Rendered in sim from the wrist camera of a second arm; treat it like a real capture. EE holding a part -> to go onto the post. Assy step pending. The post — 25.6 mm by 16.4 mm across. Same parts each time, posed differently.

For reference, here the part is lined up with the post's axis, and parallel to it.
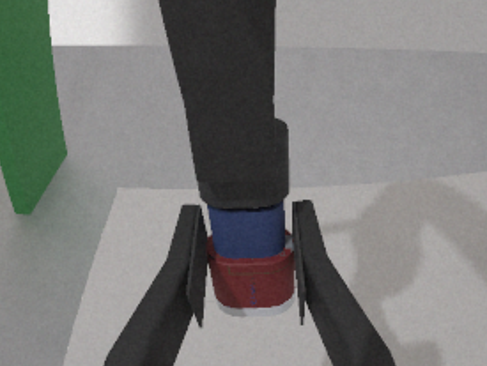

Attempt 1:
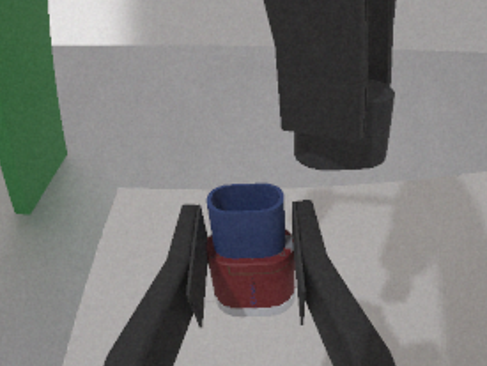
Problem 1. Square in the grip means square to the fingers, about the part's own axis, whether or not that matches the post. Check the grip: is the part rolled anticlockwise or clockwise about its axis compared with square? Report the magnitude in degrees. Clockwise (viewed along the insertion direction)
Anticlockwise, 29.6°
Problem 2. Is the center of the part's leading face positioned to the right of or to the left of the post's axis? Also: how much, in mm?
Right, 31 mm
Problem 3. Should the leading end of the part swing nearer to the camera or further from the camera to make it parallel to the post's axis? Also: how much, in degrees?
Nearer, 0.5°
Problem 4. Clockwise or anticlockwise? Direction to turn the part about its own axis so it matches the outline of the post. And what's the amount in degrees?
Anticlockwise, 0.3°

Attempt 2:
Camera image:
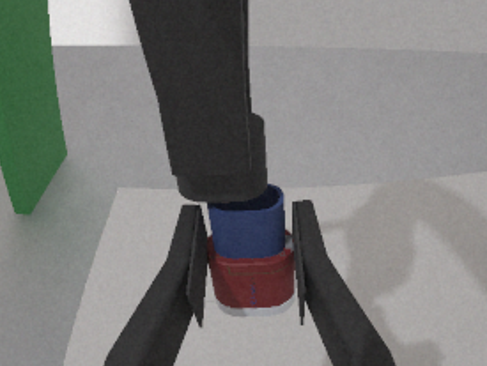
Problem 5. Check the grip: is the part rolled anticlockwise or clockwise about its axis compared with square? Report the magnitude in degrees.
0.0°
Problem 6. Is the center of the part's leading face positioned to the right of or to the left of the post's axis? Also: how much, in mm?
Left, 7 mm
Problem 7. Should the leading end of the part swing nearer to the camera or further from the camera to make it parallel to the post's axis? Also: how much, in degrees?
Nearer, 0.2°
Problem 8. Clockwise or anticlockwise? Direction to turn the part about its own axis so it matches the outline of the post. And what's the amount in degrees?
0.0°

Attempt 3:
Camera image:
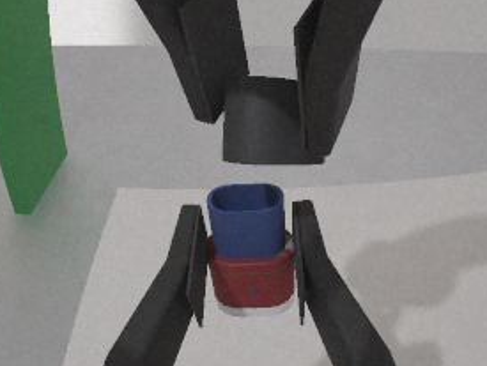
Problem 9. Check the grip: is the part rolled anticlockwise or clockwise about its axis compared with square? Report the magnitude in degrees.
Clockwise, 35.2°
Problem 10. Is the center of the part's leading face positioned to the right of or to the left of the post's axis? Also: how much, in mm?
Right, 9 mm
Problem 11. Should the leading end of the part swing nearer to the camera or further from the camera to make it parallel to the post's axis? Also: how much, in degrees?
Further, 26.8°
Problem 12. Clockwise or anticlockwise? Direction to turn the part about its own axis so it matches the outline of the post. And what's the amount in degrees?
Clockwise, 33.2°

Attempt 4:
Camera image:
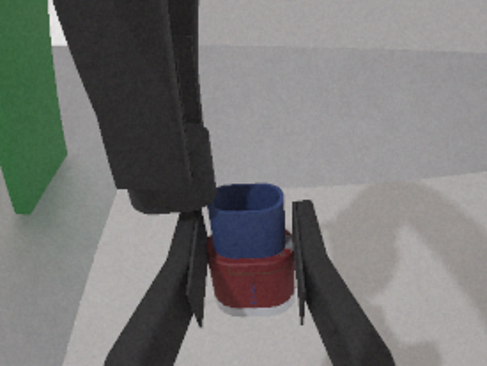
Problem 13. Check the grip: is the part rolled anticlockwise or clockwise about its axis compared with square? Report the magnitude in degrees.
Anticlockwise, 8.7°
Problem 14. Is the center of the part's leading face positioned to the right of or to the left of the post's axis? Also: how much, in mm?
Left, 23 mm
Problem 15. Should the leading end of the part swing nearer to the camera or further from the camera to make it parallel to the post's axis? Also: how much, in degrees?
Nearer, 2.1°
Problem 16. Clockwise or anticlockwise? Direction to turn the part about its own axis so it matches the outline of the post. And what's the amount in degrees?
Clockwise, 8.7°

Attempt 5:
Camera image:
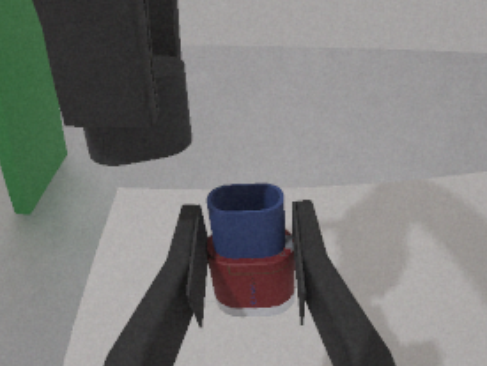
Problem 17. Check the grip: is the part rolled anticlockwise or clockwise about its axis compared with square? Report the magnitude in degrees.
Anticlockwise, 21.7°
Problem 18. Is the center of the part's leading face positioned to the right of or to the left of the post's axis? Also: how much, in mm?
Left, 29 mm
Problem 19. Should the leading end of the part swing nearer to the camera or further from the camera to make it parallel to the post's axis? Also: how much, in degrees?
Nearer, 1.1°
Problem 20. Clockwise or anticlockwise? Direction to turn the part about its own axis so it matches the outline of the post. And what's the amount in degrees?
Clockwise, 21.7°

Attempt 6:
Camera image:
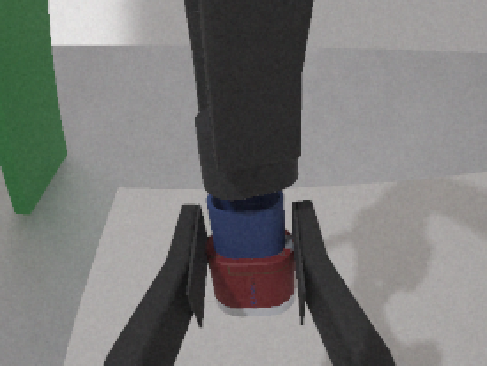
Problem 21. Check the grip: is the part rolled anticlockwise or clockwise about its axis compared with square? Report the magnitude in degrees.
0.0°
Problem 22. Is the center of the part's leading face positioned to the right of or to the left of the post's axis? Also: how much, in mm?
Right, 2 mm
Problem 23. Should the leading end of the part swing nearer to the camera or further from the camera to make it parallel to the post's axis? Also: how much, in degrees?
Nearer, 0.1°
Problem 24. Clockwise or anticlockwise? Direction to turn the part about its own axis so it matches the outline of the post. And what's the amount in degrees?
Clockwise, 16.1°

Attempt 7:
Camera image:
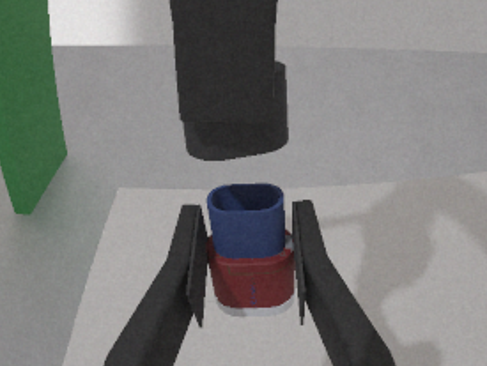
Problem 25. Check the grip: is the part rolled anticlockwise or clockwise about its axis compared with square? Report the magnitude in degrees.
Anticlockwise, 15.9°
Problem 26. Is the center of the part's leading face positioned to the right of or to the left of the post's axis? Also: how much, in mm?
Left, 1 mm
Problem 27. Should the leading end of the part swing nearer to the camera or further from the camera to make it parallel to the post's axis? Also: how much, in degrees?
Further, 4.0°
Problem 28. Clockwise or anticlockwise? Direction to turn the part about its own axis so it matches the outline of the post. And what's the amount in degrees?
Clockwise, 15.9°
